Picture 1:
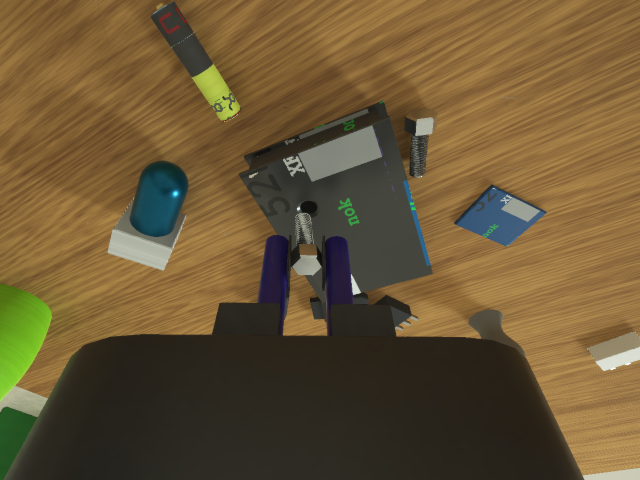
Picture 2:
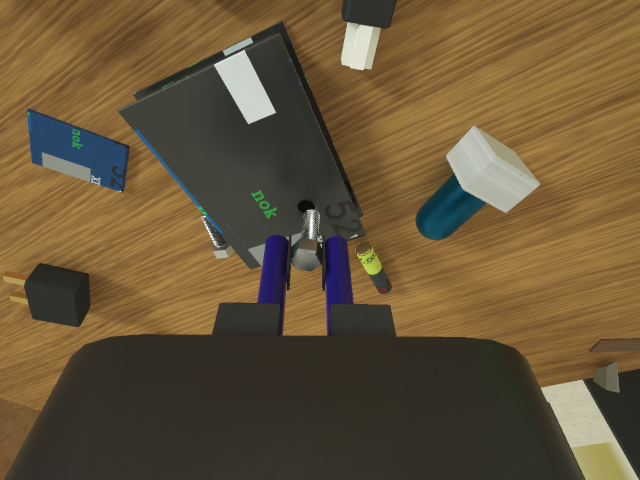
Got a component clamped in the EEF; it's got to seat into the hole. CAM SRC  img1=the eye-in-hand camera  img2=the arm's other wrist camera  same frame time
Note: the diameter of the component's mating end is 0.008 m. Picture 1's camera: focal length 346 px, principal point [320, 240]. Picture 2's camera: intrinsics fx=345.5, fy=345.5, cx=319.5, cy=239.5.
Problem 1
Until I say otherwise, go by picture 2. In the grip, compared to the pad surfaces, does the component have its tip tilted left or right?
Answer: right

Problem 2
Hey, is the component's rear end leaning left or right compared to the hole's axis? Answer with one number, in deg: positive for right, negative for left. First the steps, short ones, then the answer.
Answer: Tip at [311, 215]
30 mm back along its center line: [306, 260]
If it were straight, that would be at [311, 262]
The difference has a component of 5.7 px left
At about 2.4 px/mm, that's 5.7 / 2.4 = 2.4 mm
Its rear end leans asin(2.4 / 30) = 5° that way, so its tip points right
Answer: -5

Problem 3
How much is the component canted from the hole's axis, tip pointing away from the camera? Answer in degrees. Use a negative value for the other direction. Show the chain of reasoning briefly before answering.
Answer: If it were straight, the component would be seen about 40° from end-on
It's seen about 38° from end-on
Its rear end leans 40 - 38 = 2° closer to the camera, so its tip points farther from the camera
Answer: +2
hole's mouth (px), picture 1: [308, 208]
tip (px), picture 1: [302, 218]
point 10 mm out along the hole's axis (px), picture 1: [308, 221]
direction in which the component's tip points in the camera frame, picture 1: [-0.09, -0.70, 0.71]
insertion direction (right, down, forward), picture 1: [-0.01, -0.68, 0.74]
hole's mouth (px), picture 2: [306, 208]
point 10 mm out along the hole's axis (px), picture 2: [305, 221]
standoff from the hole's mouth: 6.5 mm
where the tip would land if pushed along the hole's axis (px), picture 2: [312, 207]
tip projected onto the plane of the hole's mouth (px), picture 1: [303, 210]
